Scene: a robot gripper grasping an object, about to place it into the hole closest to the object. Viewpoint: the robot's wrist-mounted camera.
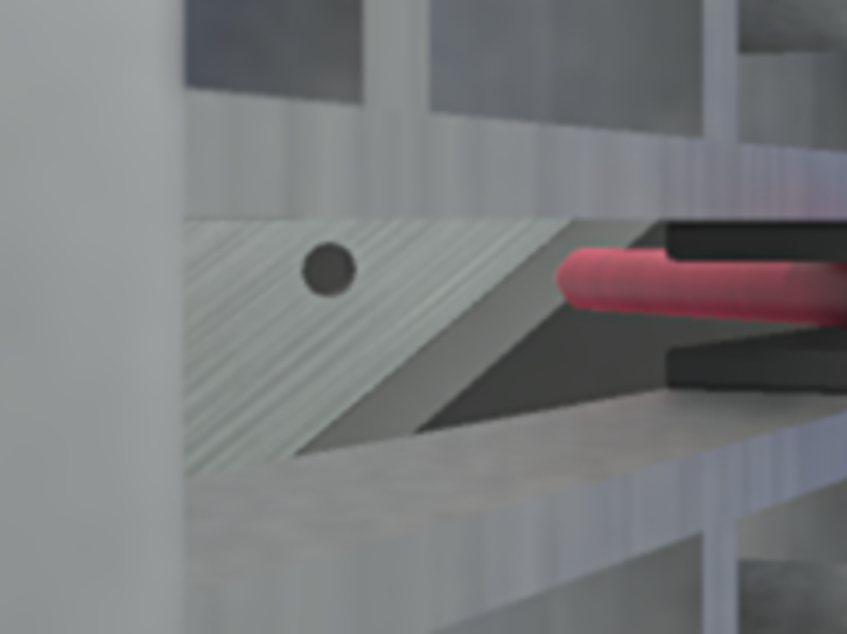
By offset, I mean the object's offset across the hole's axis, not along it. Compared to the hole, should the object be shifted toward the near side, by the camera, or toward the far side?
Toward the near side, 2.3 mm.
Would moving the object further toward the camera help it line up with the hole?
Yes
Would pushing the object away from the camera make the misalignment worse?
Yes
